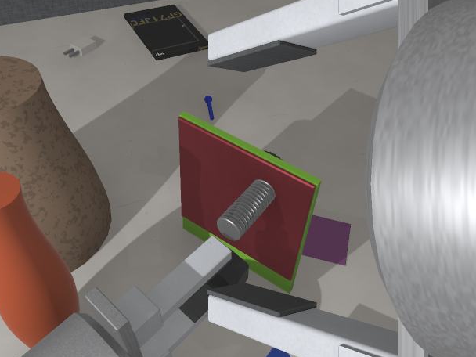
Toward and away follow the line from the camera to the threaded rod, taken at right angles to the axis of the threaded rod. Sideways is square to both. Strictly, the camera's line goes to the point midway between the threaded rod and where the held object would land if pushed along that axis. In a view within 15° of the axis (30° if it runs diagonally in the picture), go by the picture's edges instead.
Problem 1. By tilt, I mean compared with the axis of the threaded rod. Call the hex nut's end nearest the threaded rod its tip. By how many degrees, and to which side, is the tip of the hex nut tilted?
7° to the left
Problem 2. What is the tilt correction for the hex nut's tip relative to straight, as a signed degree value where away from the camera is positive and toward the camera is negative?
+3°
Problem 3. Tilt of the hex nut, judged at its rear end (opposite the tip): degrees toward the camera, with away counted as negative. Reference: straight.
-3°
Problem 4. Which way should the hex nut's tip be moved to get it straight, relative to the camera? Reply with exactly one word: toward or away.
away
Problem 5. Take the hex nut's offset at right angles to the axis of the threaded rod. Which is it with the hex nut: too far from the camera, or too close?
Too far from the camera, 20.7 mm.
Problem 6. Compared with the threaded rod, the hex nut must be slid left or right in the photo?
Left
